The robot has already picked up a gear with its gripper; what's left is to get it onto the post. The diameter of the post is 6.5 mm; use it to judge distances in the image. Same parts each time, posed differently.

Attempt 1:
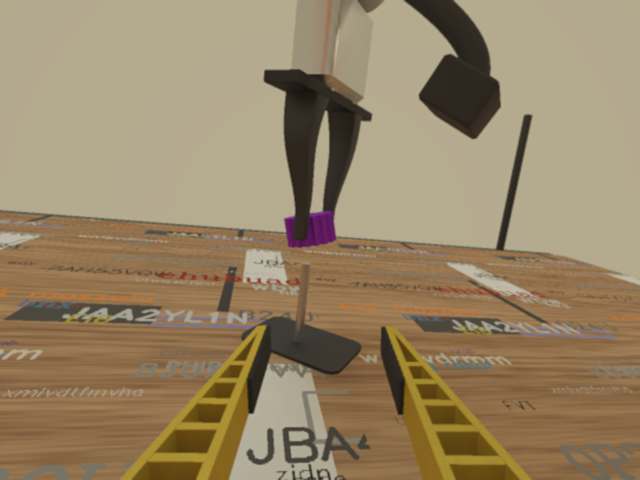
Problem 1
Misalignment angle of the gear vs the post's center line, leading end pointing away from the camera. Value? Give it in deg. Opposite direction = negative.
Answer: -2
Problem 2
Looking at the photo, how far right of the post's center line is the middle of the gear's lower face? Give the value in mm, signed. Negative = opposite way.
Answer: 2.5

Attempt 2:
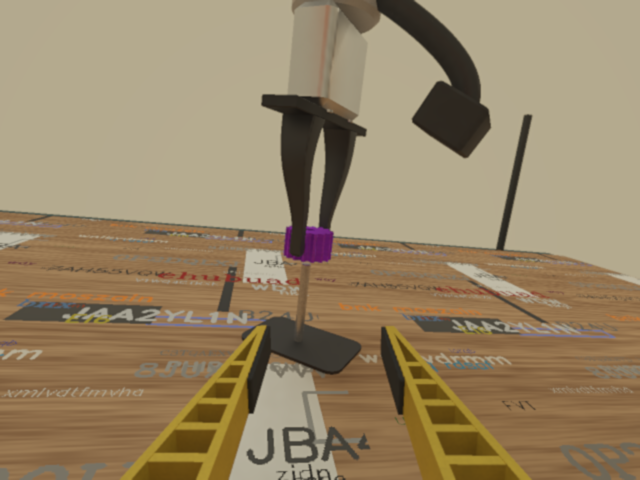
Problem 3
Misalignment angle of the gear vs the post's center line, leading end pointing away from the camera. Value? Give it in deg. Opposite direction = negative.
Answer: 0
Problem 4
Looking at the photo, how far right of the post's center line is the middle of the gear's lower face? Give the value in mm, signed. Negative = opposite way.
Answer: 0.0

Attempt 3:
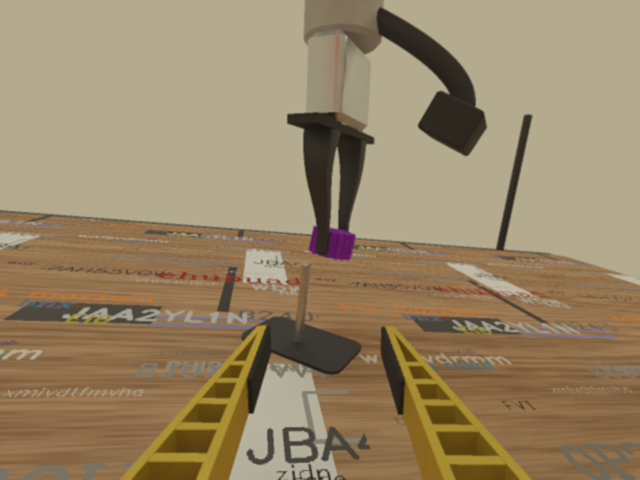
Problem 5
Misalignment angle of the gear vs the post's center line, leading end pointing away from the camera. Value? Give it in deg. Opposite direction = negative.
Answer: -3
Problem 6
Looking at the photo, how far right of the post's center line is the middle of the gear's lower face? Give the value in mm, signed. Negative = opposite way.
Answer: 15.7
